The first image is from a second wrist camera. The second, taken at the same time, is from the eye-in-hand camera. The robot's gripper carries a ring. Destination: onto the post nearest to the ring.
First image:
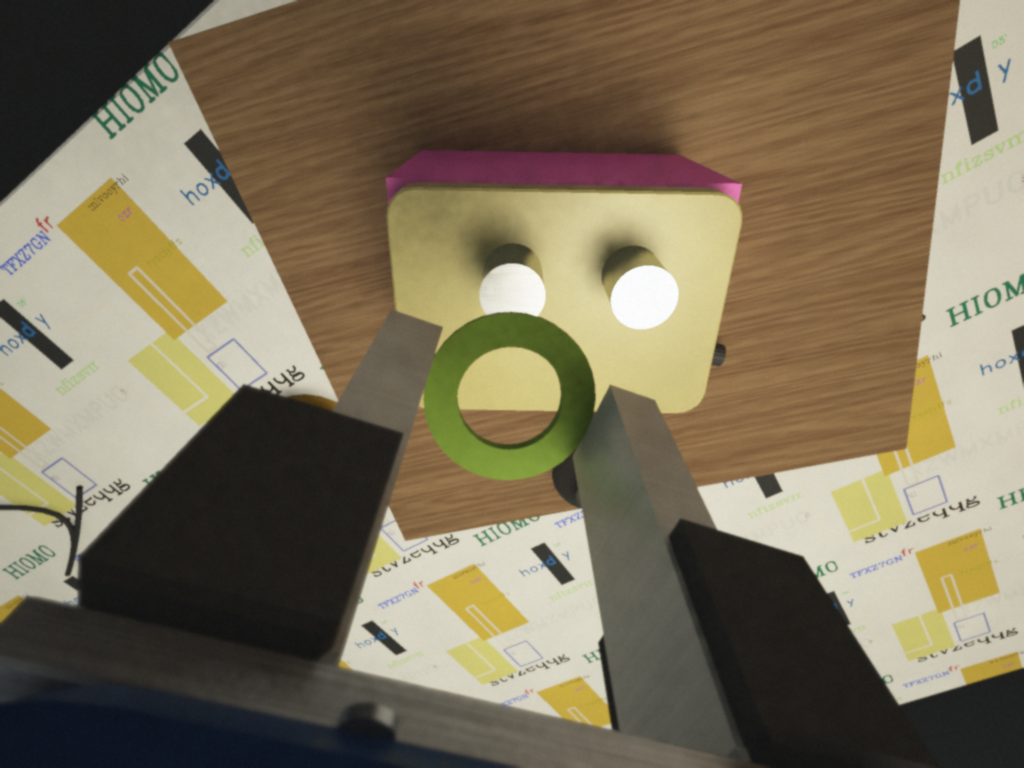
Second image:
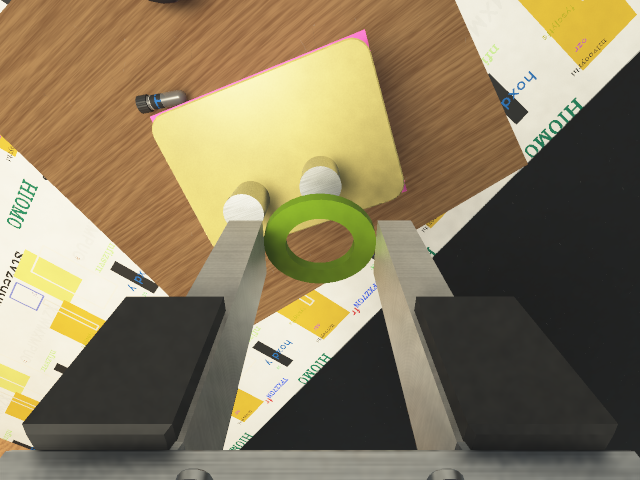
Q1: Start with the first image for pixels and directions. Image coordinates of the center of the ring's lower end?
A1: [509, 395]

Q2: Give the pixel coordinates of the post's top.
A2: [512, 296]

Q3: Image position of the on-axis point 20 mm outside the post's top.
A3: [511, 317]

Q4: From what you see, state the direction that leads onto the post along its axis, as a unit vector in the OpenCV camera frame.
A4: [0.01, -0.49, 0.87]

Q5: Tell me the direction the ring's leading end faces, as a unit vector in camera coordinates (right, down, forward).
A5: [-0.08, -0.24, 0.97]

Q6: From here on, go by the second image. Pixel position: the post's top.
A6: [320, 187]

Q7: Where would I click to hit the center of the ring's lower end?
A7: [319, 238]

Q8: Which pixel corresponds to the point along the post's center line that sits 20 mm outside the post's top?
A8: [320, 198]

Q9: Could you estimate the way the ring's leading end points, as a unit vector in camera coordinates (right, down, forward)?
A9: [0.00, -0.66, 0.75]

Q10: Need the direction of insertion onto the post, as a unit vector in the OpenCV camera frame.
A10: [0.00, -0.43, 0.90]

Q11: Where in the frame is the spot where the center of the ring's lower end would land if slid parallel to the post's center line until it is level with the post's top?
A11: [320, 186]

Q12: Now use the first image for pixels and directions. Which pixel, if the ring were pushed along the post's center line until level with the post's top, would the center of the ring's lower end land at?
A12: [511, 297]

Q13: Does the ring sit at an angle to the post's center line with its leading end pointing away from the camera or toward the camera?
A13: Away

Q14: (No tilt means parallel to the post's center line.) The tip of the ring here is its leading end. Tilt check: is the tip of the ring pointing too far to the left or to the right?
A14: left

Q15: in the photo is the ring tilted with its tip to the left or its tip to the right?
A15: left

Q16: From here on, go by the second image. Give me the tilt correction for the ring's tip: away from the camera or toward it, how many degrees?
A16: Away from the camera, 16°

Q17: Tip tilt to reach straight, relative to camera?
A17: 16° away from the camera.
